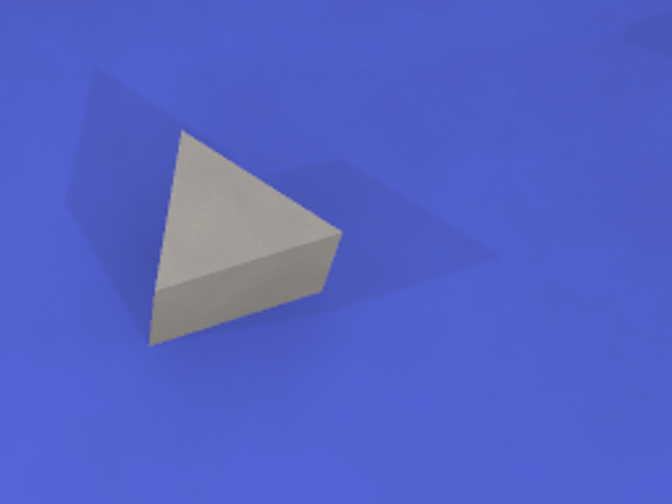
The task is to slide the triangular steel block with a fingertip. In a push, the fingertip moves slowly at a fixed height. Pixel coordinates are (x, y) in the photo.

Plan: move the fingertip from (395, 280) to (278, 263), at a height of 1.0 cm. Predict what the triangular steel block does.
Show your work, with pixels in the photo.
In the photo, it goes mostly left.
The center of mass is at (220, 246). Projected to the push's height, it's at (218, 254).
The push's line passes through the center of mass.
Pushing left, through the center of mass, slides it with almost no turn.
Answer: It slides along with almost no turn.
